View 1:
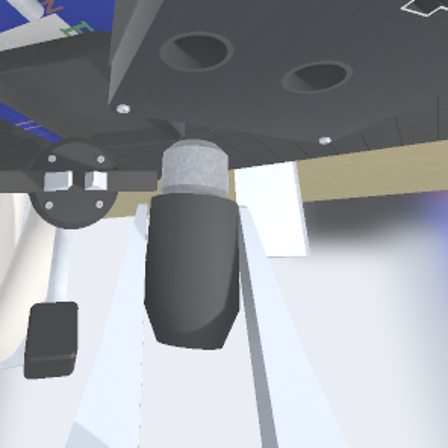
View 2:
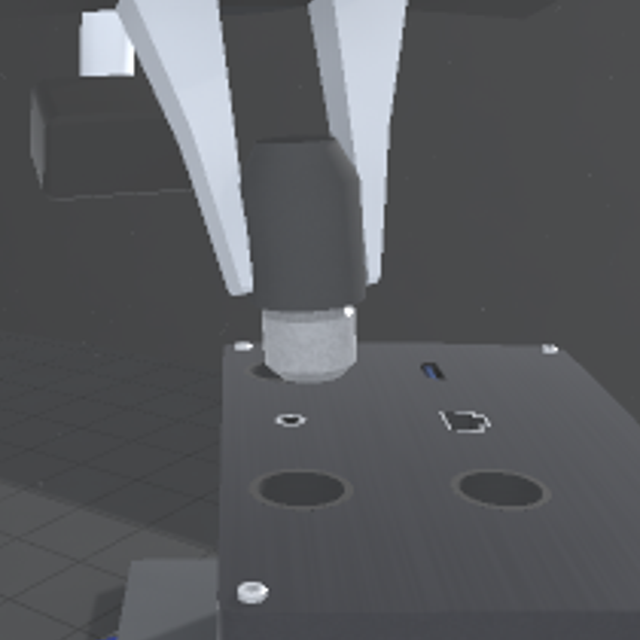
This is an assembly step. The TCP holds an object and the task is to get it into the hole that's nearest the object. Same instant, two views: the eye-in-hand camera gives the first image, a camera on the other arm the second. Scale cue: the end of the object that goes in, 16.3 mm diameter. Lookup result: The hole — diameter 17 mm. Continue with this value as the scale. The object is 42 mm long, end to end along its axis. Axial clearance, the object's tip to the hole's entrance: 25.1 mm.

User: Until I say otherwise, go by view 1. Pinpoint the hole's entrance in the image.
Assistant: (196, 53)
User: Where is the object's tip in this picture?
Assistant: (195, 147)
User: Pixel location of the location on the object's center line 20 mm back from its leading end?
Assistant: (192, 229)
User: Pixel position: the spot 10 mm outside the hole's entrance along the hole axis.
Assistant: (197, 85)
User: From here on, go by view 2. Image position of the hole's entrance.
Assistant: (301, 488)
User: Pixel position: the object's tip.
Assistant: (311, 372)
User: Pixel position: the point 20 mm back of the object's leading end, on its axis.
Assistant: (305, 264)
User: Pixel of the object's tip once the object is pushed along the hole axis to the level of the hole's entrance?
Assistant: (310, 500)
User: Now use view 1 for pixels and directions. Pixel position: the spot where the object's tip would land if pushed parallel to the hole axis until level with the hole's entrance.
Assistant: (193, 64)
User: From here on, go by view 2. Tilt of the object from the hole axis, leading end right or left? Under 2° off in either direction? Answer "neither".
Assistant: right
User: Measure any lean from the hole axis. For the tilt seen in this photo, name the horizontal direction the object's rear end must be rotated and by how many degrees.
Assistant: Right, 3°
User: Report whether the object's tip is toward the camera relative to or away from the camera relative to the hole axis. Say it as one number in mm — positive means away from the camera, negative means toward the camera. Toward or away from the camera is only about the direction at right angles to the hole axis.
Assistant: -5
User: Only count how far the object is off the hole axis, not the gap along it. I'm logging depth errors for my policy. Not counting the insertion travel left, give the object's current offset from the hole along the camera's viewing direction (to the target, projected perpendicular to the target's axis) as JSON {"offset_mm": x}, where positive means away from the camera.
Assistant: {"offset_mm": -5}
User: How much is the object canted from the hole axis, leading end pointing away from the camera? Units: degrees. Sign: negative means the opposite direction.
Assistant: 1
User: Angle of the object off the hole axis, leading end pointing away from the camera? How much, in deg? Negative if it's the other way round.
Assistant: 1
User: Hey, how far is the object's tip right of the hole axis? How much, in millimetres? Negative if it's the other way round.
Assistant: 2
